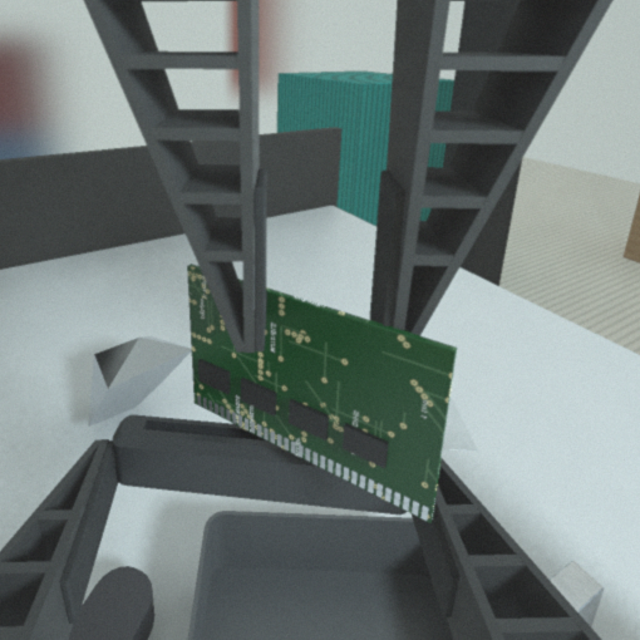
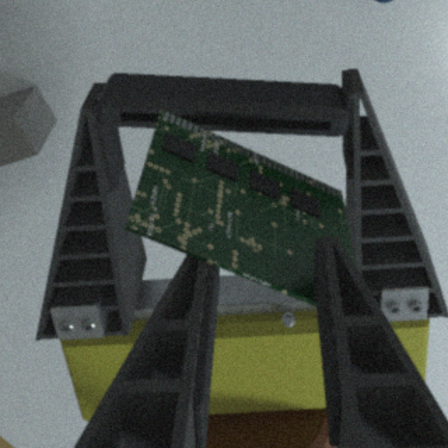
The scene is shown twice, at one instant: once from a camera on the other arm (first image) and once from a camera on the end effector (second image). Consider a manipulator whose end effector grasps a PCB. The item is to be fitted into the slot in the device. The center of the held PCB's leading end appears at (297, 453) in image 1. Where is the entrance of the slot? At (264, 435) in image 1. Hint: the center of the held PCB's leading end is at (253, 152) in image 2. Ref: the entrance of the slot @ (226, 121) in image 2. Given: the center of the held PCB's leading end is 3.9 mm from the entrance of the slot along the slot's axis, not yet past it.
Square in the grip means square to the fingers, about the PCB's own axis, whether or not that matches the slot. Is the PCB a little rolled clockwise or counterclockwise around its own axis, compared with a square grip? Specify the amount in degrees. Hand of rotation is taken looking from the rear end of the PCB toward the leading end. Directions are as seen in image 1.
Clockwise, 29.7°

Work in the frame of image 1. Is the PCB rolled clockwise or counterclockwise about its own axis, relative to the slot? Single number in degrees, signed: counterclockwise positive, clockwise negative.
-25.6

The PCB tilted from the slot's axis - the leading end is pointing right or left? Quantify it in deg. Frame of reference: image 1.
0.0°

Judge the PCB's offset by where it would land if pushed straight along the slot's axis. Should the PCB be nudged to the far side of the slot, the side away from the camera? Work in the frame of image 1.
Yes

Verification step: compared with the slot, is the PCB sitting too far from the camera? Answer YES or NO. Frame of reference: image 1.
NO
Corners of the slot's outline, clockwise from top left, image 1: (146, 420), (389, 442), (391, 452), (142, 429)
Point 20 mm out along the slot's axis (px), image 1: (264, 374)
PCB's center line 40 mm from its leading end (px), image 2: (250, 264)
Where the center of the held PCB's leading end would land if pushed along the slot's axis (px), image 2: (254, 144)
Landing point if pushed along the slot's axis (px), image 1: (297, 465)

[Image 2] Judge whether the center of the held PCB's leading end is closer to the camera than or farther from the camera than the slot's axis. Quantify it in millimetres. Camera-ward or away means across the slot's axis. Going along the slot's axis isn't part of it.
Farther, 8.5 mm

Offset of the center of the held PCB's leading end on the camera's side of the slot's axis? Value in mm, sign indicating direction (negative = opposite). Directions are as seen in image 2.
-8.5
